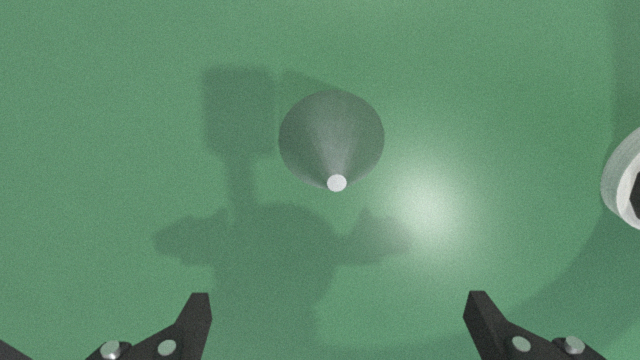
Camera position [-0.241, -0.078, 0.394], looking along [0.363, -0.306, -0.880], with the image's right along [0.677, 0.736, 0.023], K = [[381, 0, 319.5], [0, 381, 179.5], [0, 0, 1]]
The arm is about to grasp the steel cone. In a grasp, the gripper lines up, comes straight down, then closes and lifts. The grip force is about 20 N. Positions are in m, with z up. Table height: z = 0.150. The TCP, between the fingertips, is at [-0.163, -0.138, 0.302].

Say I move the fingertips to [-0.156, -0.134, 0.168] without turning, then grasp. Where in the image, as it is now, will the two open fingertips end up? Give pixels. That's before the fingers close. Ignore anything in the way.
[270, 149] and [402, 150]

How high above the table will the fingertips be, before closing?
0.018 m

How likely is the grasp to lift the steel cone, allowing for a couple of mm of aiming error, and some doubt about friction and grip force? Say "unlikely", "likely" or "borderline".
borderline

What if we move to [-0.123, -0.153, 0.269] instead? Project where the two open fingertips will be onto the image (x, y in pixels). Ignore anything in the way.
[274, 312] and [459, 310]
